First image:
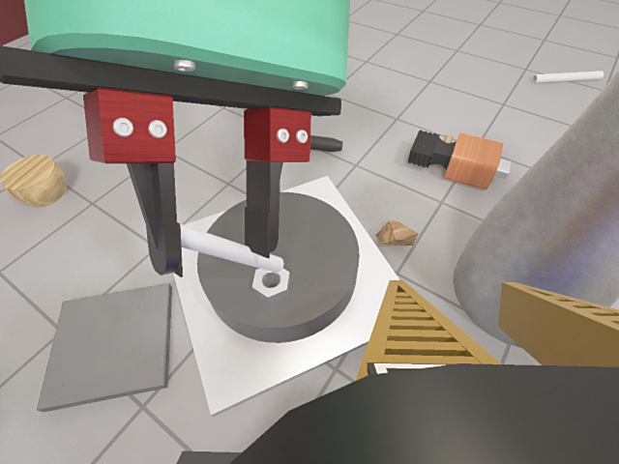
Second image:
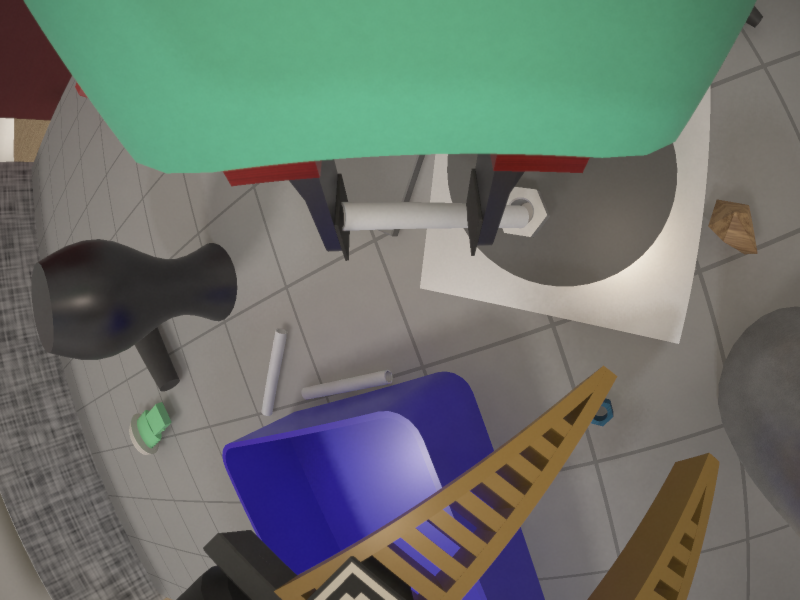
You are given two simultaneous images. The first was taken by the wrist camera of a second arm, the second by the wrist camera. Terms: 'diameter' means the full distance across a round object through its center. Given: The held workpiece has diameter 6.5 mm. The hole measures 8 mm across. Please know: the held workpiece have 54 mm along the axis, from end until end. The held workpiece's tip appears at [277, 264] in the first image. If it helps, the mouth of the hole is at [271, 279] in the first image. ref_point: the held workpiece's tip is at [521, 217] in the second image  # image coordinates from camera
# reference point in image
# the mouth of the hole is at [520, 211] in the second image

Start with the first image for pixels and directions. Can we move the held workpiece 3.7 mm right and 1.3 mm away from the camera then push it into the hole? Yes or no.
No. That move goes the wrong way. Tilt the held workpiece's tail end 31 degrees right and 14 degrees away from the camera, pivoting on its tip. Move the held workpiece 3.7 mm left and 1.3 mm away from the camera. Then push it straight in.
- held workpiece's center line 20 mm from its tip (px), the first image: [246, 255]
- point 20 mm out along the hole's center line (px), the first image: [265, 254]
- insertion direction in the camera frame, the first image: [0.03, 0.60, 0.80]
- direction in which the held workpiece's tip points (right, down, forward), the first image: [0.48, 0.24, 0.84]
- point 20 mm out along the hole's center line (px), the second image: [504, 206]
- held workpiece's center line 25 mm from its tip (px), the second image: [449, 215]
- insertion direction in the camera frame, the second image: [0.48, -0.14, 0.87]
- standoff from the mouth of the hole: 12.8 mm
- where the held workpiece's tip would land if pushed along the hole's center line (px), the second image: [529, 219]
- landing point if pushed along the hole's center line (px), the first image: [279, 280]
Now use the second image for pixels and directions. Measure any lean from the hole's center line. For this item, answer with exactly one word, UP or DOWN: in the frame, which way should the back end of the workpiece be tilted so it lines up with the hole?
UP
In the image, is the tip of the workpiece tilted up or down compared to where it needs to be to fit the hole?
up
